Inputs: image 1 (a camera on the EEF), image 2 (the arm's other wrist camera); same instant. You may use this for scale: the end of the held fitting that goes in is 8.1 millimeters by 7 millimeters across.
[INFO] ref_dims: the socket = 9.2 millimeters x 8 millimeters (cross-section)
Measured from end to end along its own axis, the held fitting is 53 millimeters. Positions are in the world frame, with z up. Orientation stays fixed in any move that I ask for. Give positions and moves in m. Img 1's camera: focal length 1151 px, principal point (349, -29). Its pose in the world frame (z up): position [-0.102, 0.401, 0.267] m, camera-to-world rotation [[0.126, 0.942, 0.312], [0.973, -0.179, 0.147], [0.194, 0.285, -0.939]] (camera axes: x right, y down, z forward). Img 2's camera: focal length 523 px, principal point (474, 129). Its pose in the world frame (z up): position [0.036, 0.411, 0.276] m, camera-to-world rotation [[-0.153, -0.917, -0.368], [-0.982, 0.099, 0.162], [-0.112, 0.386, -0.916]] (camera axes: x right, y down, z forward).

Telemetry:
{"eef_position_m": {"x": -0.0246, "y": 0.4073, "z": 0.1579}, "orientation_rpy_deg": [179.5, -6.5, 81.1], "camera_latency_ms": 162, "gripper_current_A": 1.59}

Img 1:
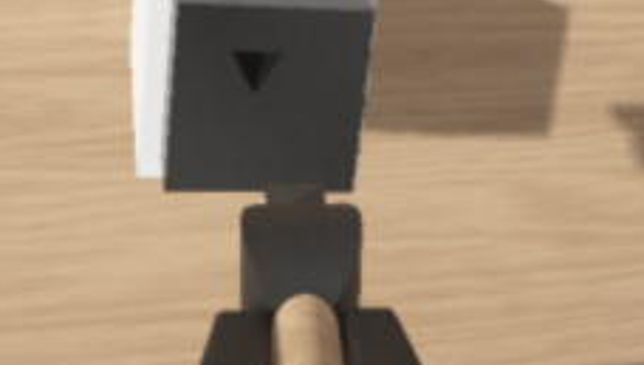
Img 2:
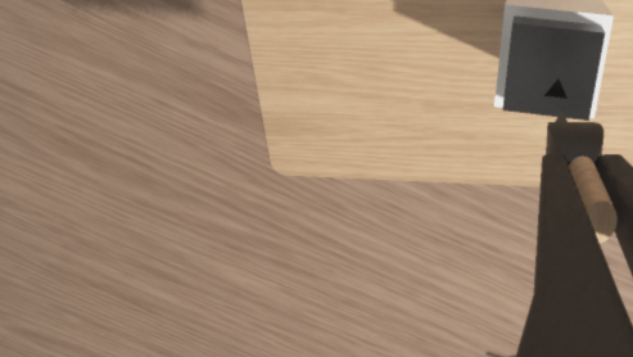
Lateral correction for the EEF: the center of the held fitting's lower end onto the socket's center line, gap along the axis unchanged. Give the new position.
{"x": -0.0277, "y": 0.4076, "z": 0.1579}
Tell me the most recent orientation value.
[179.5, -6.5, 81.1]
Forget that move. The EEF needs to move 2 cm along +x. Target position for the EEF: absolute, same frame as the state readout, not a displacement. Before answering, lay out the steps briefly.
Now at {"x": -0.0246, "y": 0.4073, "z": 0.1579}
Move by {"x": 0.0200, "y": 0.0000, "z": 0.0000}
x: -0.0246 + 0.0200 = -0.0046
y: 0.4073 + 0.0000 = 0.4073
z: 0.1579 + 0.0000 = 0.1579
Answer: {"x": -0.0046, "y": 0.4073, "z": 0.1579}
